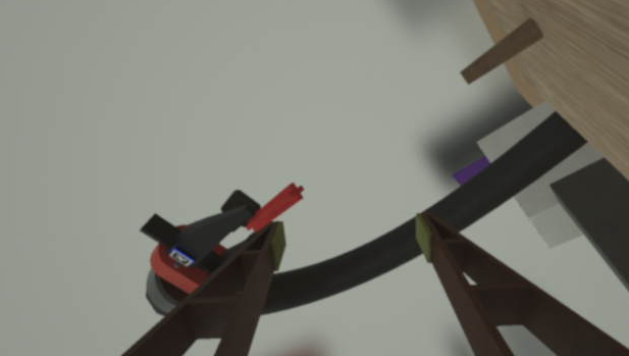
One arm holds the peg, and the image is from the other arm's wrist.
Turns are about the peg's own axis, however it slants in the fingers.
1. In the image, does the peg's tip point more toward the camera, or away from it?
toward

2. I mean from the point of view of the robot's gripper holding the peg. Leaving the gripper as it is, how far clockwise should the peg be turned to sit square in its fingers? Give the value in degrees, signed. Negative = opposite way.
24

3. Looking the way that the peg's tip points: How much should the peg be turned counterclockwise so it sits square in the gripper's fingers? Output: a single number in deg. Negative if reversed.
-24

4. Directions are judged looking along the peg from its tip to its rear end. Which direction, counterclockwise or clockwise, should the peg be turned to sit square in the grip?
counterclockwise
